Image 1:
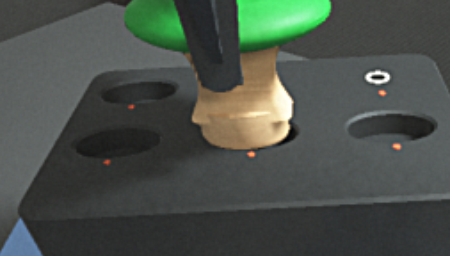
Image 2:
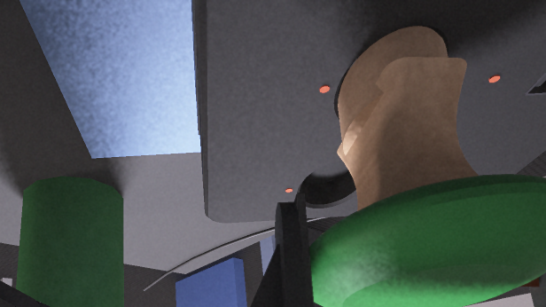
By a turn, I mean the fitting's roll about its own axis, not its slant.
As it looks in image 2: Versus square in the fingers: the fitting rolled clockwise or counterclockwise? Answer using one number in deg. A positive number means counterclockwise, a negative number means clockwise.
-5
